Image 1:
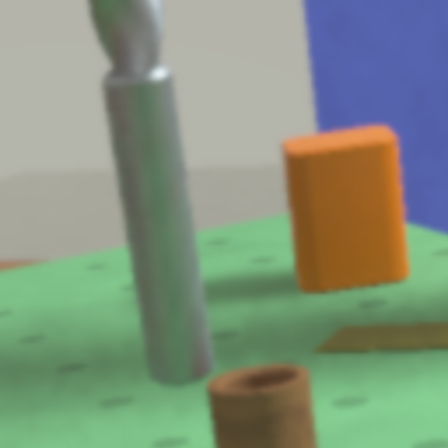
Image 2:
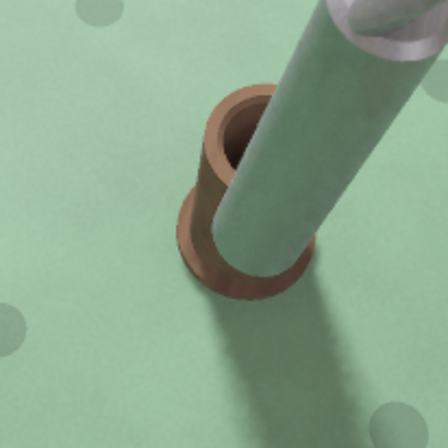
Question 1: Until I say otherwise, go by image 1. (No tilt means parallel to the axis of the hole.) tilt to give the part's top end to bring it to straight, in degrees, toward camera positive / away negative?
-6°

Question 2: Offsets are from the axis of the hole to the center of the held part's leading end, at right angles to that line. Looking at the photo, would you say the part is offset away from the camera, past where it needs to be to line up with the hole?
Yes

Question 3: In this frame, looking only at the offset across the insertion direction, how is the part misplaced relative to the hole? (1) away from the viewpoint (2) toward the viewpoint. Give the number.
1

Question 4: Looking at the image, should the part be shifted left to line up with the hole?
No

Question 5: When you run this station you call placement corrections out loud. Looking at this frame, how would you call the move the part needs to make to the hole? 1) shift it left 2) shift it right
2
